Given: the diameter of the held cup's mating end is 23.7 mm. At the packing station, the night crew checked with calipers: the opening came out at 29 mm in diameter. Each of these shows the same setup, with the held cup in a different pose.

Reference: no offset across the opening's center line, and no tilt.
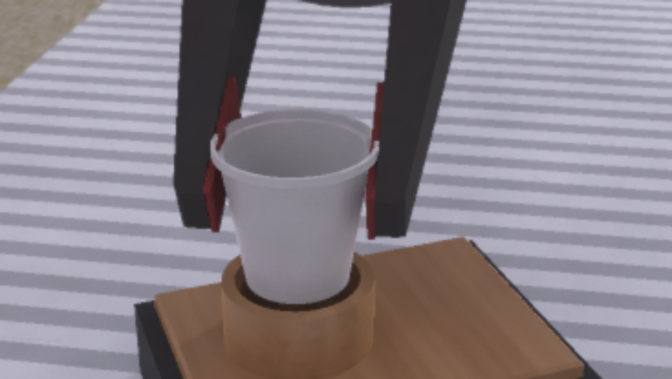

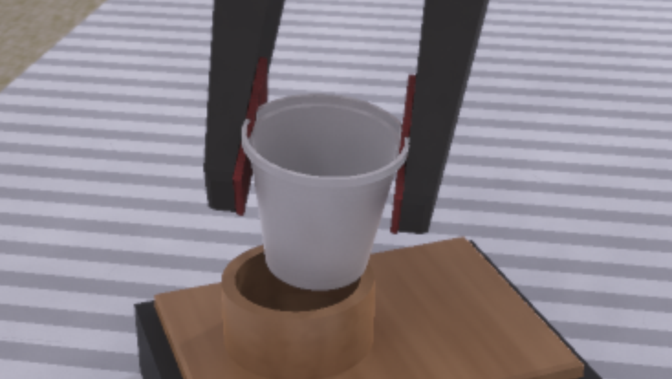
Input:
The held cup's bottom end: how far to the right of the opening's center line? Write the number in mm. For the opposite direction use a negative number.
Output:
4

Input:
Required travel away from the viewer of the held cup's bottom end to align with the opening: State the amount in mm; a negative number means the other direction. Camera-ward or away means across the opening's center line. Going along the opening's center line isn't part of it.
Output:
-5

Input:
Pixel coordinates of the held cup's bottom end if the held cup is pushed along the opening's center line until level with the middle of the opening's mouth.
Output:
[316, 264]

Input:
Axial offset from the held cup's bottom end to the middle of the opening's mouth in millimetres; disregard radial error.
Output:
2 mm

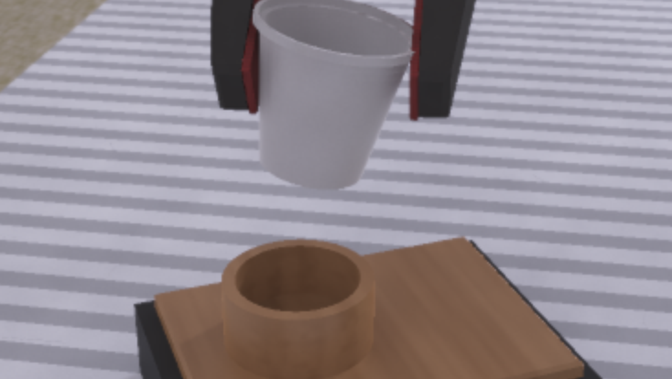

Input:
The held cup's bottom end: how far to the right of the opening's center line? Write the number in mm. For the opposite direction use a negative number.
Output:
3

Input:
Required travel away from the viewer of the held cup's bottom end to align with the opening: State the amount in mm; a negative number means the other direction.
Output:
-6

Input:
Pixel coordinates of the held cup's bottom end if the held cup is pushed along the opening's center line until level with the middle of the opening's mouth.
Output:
[312, 263]

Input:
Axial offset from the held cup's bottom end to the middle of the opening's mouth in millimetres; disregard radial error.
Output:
26 mm

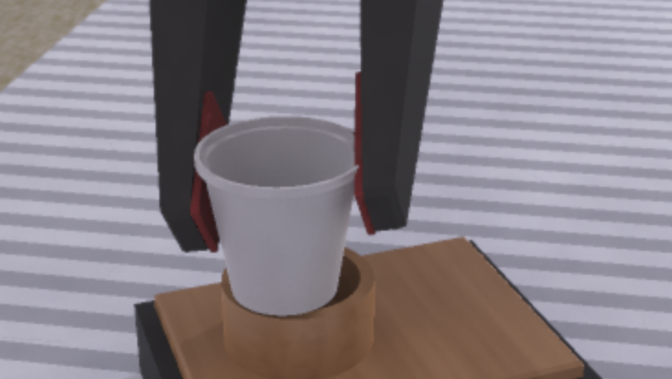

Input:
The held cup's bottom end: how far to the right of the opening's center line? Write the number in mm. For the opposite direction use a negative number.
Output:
-3

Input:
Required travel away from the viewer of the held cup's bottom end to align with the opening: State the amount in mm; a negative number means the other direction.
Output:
5

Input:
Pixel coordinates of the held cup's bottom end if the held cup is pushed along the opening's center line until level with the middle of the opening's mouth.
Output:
[284, 289]

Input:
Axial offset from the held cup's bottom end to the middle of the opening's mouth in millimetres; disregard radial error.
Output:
1 mm

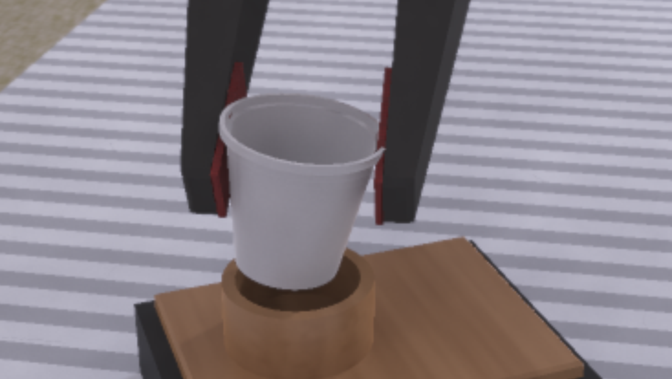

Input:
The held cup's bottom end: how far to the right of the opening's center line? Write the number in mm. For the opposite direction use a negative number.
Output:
-2

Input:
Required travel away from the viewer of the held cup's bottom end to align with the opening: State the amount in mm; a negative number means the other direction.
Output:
0

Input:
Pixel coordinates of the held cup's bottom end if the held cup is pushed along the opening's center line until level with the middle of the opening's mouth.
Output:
[287, 276]

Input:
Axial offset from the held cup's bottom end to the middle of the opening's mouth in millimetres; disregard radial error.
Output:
4 mm

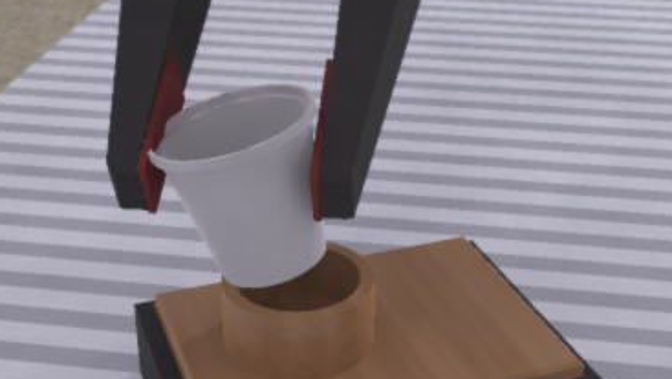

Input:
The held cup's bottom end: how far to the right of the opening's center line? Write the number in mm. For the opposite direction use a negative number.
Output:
-5

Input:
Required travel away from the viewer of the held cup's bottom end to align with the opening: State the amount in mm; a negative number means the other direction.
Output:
6

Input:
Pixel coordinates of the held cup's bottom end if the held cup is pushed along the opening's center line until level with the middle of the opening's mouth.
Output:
[275, 292]

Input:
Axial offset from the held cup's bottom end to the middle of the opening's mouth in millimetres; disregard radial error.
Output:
9 mm

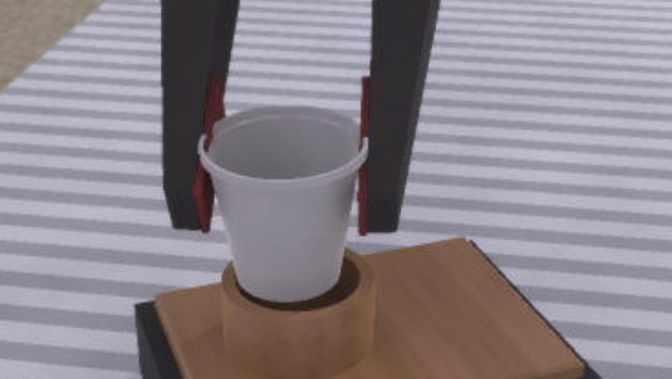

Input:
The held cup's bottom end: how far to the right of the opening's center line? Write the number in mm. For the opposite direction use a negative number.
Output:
-2

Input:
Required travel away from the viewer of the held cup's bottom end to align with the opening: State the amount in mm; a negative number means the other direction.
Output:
-1

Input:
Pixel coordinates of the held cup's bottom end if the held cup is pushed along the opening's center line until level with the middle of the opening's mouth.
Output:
[288, 276]

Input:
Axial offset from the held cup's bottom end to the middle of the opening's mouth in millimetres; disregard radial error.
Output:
1 mm

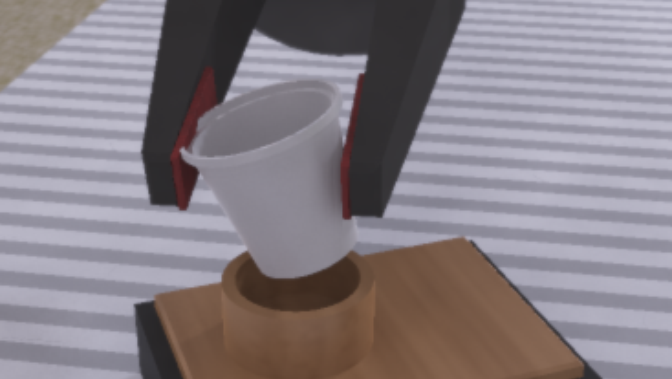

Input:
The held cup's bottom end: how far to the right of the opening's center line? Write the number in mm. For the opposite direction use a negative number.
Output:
2

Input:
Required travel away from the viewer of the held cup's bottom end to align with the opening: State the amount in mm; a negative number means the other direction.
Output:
1

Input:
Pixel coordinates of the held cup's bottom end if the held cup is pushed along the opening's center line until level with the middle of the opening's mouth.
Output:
[308, 279]

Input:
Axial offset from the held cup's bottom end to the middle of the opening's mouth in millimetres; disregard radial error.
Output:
8 mm
